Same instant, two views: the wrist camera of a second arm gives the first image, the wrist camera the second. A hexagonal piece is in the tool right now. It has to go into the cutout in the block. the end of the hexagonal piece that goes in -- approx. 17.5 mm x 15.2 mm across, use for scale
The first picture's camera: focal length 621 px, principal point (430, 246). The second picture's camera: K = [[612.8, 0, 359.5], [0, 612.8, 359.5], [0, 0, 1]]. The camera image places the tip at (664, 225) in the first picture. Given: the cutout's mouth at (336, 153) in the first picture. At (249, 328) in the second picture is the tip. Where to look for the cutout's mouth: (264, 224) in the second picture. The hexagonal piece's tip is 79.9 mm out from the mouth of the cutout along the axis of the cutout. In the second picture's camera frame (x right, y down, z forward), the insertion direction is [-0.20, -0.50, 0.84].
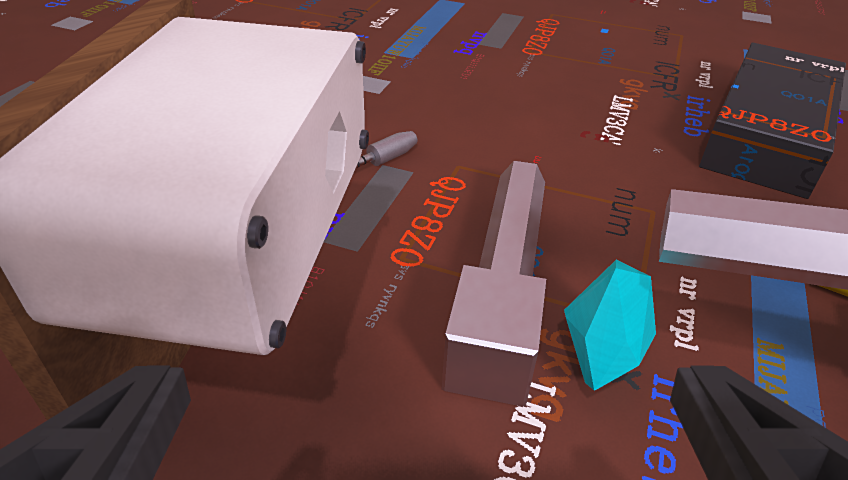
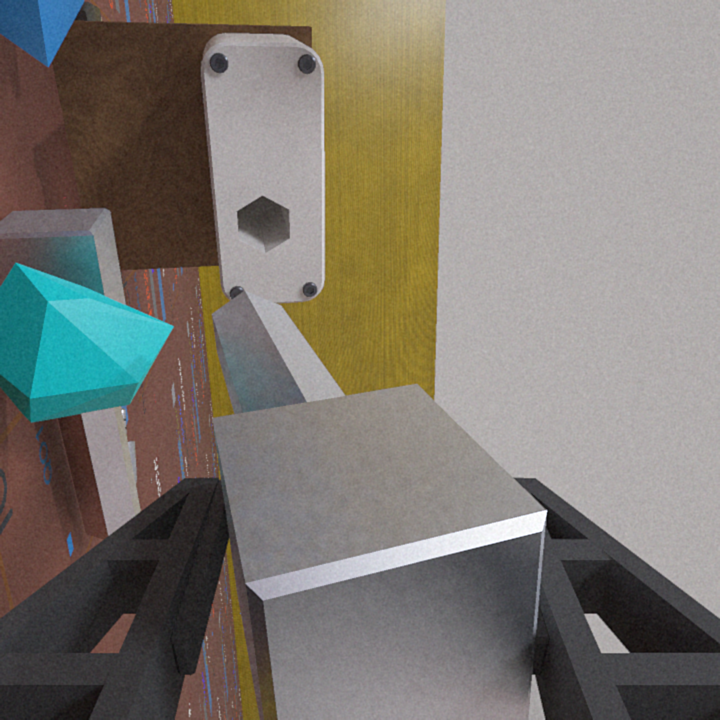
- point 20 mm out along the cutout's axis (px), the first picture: (417, 161)
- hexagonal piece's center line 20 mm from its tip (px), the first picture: (757, 238)
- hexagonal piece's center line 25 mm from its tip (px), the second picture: (267, 368)
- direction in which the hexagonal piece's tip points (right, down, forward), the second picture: [-0.30, -0.34, 0.89]
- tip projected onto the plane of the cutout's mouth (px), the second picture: (237, 218)
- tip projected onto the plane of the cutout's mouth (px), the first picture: (336, 187)
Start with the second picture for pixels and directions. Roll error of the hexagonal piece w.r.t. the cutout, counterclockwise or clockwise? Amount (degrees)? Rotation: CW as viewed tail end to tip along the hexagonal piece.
1 degree counterclockwise
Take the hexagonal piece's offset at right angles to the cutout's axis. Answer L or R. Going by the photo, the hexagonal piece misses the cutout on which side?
L
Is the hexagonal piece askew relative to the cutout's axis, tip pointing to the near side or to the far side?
far side
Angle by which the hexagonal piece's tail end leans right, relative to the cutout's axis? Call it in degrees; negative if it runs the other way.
+7
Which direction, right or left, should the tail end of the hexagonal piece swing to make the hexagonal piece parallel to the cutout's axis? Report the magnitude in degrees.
7 degrees left
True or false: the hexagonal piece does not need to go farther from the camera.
False
